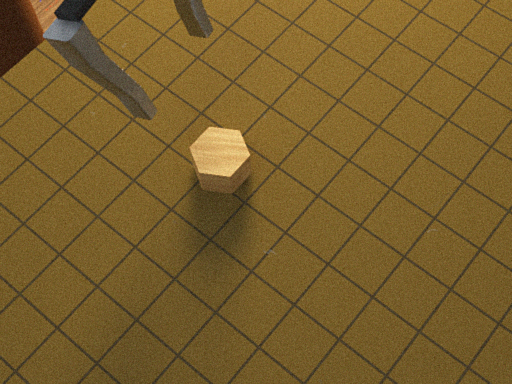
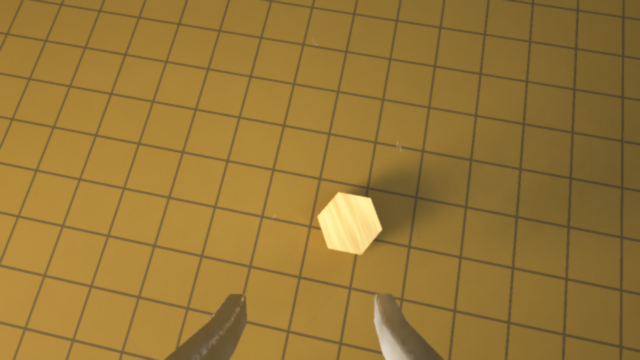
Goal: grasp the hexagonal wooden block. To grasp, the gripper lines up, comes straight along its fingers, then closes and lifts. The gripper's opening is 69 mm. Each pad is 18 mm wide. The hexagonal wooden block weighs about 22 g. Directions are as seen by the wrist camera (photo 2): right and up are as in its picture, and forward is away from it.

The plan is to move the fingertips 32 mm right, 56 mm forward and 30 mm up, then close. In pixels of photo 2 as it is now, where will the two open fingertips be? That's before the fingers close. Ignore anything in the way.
(308, 235) and (404, 234)

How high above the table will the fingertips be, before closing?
15 mm

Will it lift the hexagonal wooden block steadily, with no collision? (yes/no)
yes

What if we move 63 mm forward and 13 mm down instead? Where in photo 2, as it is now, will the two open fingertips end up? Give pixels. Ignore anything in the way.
(267, 290) and (359, 290)

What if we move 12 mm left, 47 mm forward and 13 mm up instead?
(246, 262) and (345, 261)

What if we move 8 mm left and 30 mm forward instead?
(244, 289) and (352, 289)

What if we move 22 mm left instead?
(205, 310) and (332, 309)

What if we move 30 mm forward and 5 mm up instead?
(258, 280) and (365, 280)

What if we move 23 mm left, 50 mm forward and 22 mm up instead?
(230, 247) and (328, 247)

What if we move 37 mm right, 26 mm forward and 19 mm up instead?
(315, 261) and (426, 260)
